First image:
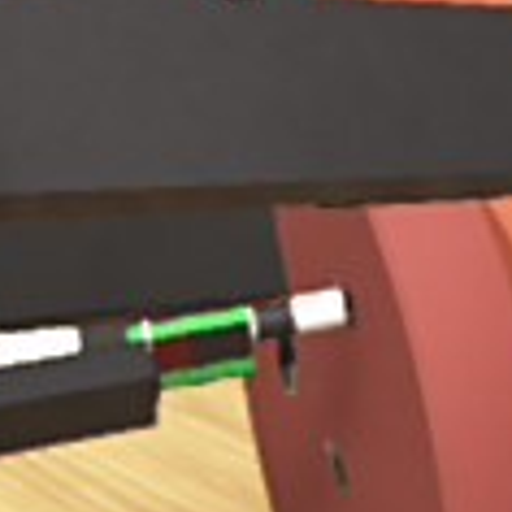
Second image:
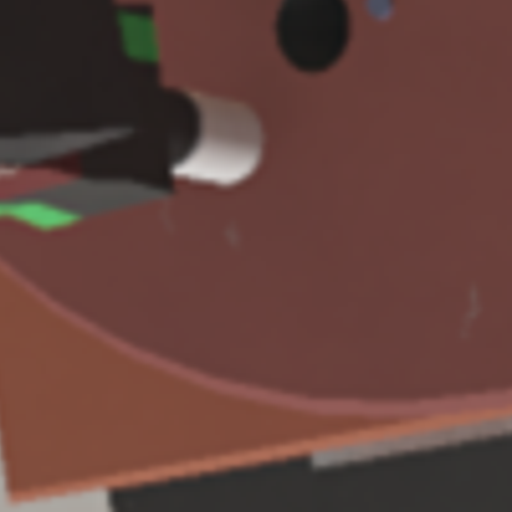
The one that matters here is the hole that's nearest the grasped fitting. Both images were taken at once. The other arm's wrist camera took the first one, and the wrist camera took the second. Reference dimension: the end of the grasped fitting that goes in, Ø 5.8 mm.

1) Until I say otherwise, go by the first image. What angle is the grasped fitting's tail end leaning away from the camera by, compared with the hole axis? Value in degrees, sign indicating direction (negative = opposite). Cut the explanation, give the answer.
8
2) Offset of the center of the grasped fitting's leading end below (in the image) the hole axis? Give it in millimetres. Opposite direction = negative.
-0.6
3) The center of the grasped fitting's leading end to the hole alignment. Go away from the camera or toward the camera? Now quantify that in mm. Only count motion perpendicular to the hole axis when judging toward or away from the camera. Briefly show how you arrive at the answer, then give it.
The first image: tip at [340, 307], hole at [348, 309]
The second image: tip at [230, 141], hole at [312, 26]
Let g be the gap along the axis, d the offset away from the first image's camera, and s the offset downward in the first image
s ≈ -0.6 mm
In the first image it looks 1.1 mm out along the axis: 0.96 g + 0.27 d = 1.1
In the second image it looks 8.6 mm across the axis (down is positive): -0.87 d - 0.49 s = 8.6
Solving: g = 3.8 mm, d = -9.5 mm
Answer: 9.5 mm away
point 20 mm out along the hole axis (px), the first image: [236, 332]
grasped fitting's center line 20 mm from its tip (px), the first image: [222, 330]
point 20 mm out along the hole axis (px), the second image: [131, 18]
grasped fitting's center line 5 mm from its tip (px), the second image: [191, 133]
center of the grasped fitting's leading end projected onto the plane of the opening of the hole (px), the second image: [262, 140]
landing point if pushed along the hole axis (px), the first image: [362, 302]
